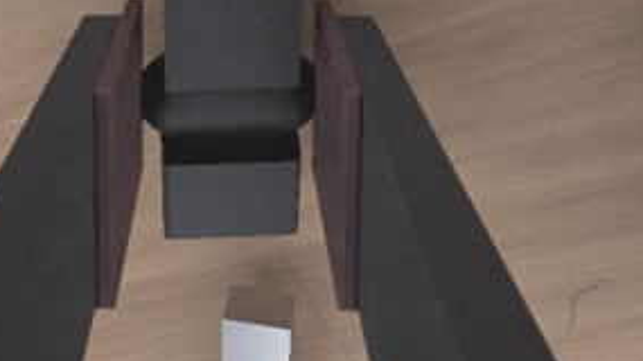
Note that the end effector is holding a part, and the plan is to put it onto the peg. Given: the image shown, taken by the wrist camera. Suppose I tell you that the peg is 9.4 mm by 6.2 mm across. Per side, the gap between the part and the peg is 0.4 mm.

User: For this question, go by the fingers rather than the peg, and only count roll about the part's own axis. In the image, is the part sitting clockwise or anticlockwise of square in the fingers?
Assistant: anticlockwise

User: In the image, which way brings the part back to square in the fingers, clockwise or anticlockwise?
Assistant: clockwise

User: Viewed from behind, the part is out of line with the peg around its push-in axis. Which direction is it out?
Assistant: Counterclockwise

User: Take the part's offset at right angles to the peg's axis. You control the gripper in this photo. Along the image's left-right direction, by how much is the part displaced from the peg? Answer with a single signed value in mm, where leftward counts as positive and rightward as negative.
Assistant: +4.5 mm

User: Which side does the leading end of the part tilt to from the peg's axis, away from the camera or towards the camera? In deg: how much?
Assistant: 0°

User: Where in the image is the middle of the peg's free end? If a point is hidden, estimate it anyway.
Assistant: (260, 306)

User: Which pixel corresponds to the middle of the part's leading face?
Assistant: (228, 199)

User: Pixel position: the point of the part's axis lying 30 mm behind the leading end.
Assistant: (229, 12)

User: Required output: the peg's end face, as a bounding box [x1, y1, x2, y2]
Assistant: [222, 284, 297, 330]

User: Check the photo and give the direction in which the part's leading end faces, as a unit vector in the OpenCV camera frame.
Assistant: [0.00, 0.85, 0.53]

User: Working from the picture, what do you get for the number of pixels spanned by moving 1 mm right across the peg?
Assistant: 7.2

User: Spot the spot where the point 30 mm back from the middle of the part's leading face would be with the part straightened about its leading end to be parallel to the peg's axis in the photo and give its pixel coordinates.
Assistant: (229, 12)

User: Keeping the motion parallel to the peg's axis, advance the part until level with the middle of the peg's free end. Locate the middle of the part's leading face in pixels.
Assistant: (227, 306)
